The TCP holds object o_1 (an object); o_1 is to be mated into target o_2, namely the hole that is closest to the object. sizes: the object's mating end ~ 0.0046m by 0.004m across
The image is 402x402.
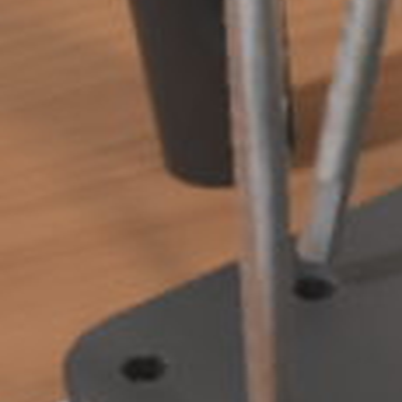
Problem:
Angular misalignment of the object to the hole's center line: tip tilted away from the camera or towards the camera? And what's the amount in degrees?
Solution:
towards, 10 degrees
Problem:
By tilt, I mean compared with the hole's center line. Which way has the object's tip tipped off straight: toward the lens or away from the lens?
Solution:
Toward the lens, by 10°.
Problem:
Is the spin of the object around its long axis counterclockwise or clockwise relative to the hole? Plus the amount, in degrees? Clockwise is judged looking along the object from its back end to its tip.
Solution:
Hard to tell from this view: somewhere between 35 degrees clockwise and 0 degrees. A closer look or another angle would help.
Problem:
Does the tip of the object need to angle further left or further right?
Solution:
Further right
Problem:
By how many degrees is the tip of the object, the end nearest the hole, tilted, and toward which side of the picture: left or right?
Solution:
12° to the left
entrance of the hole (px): [314, 286]
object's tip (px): [316, 258]
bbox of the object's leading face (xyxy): [296, 249, 335, 267]
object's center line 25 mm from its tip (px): [361, 42]
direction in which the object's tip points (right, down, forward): [-0.16, 0.88, 0.45]
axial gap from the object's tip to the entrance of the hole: 3.4 mm
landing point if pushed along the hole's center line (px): [316, 283]
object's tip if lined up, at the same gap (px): [313, 261]
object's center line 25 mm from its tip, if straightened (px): [310, 55]
